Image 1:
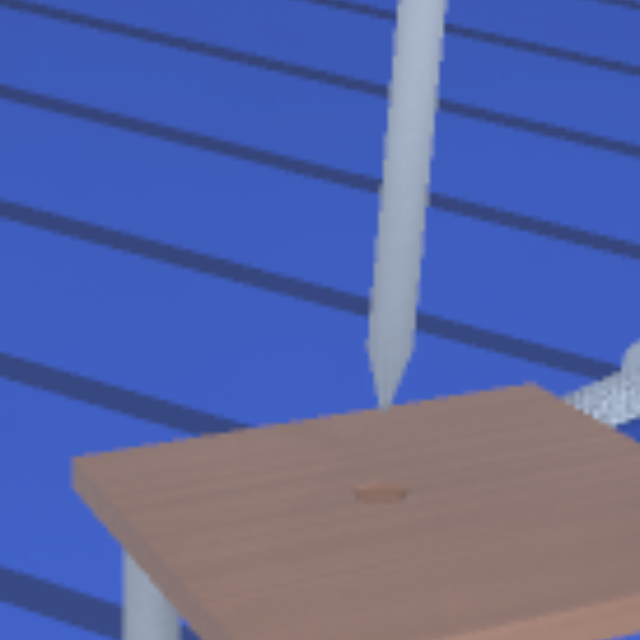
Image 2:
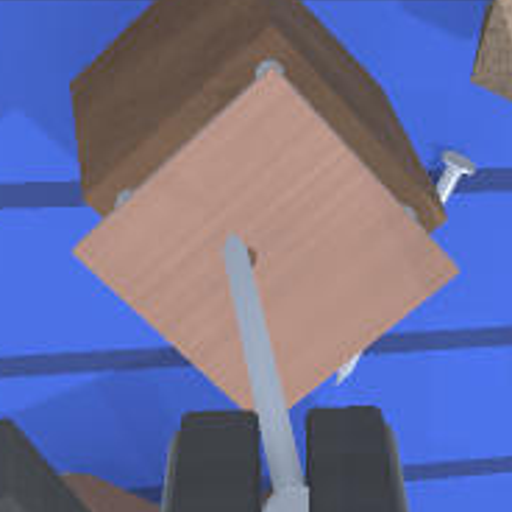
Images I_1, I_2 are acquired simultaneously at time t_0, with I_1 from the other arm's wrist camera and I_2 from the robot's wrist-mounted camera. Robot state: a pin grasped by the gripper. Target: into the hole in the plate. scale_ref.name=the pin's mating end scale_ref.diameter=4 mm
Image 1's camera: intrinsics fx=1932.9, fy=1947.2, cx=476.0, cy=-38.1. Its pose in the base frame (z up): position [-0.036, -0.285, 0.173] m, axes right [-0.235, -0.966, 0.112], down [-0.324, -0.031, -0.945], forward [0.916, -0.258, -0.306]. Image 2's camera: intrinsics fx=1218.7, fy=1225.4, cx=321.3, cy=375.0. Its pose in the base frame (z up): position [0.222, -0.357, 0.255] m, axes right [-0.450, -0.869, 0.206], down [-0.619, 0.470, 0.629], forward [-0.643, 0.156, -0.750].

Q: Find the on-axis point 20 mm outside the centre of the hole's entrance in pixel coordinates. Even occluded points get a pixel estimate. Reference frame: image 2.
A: (241, 308)

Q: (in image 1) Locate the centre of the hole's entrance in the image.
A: (381, 493)

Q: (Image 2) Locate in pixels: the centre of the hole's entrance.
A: (243, 258)

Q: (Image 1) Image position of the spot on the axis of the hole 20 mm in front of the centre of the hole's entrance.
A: (379, 262)

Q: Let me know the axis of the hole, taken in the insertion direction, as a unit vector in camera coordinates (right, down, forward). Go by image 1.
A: [0.00, 1.00, 0.09]

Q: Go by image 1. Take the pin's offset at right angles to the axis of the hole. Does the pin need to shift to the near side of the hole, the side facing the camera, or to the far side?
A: near

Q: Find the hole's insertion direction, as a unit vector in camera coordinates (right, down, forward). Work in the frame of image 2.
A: [-0.04, -0.49, 0.87]

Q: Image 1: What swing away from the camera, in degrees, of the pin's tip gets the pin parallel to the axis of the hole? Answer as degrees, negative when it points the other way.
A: -8

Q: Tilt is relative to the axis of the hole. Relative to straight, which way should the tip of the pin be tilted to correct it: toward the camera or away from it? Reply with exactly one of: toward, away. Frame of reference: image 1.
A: toward

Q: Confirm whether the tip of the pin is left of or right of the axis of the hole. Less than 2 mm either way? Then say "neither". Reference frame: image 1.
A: neither

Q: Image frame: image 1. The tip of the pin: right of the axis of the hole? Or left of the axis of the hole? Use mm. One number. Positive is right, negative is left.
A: 0

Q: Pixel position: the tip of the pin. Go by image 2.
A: (231, 234)

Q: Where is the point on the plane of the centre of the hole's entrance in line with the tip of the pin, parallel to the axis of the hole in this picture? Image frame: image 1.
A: (384, 465)

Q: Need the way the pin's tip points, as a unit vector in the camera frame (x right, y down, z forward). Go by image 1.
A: [-0.10, 0.97, 0.21]

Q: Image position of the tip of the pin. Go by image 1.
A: (384, 411)

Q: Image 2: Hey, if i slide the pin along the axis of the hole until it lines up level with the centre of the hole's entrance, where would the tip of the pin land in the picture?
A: (231, 223)

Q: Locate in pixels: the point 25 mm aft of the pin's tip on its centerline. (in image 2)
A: (248, 311)

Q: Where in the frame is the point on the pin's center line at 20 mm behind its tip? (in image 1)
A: (404, 197)

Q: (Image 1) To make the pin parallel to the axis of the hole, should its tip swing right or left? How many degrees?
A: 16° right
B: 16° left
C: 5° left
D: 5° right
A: D

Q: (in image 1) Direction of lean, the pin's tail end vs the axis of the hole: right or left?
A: right

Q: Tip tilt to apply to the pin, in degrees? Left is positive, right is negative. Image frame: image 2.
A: -8°

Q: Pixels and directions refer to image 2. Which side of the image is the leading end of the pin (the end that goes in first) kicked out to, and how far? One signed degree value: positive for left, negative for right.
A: 8°

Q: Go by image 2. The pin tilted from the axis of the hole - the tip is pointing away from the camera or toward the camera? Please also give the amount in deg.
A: 5° toward

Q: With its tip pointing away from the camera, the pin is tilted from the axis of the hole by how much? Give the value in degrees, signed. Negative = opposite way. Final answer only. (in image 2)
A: -5
